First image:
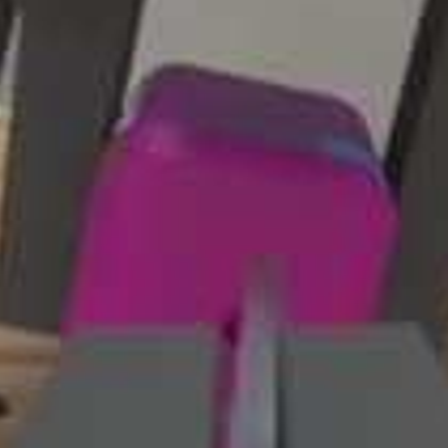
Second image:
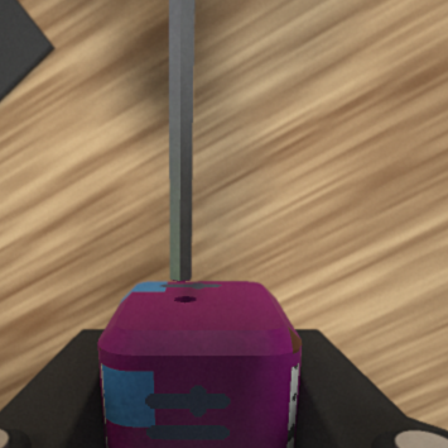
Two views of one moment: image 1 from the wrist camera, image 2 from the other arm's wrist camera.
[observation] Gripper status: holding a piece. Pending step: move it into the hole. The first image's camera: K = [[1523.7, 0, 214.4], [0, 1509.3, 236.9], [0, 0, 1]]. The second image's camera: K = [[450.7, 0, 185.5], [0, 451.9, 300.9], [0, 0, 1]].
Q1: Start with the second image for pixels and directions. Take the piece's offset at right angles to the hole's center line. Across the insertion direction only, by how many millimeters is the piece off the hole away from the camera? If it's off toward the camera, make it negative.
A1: -6.8 mm

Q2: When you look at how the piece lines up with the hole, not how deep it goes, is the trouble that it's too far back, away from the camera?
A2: No
